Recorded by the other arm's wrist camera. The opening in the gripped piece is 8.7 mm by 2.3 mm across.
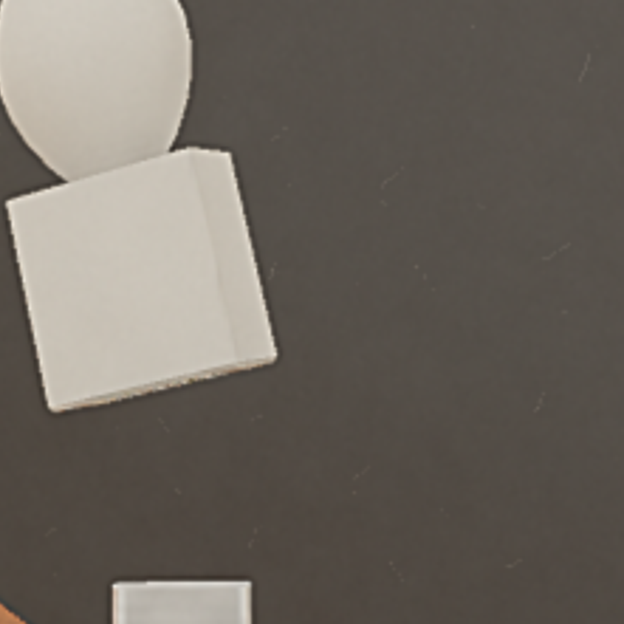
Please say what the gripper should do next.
Tilt the gripped piece's tail end 12° right and 8° closer to the camera, pivoting on its leading end. Roll it 24° counterclockwise, as seen from its tail end. Shift the gripped piece 0.9 mm right and 3.1 mm closer to the camera. Then push it straight on.
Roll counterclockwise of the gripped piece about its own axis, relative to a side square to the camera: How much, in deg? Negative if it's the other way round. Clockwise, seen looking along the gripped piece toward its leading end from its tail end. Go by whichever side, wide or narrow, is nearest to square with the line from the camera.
-25
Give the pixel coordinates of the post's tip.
[181, 585]
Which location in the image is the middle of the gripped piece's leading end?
[164, 386]
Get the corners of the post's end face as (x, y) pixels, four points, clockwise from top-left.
[114, 582], [249, 580], [250, 587], [113, 589]
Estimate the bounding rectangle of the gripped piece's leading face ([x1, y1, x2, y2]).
[46, 360, 280, 413]
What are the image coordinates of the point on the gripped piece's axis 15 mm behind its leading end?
[112, 151]
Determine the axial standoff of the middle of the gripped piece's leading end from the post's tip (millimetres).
11.3
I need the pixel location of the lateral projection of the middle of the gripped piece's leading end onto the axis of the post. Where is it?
[178, 392]
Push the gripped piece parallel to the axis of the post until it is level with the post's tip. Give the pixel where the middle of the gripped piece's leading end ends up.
[167, 574]
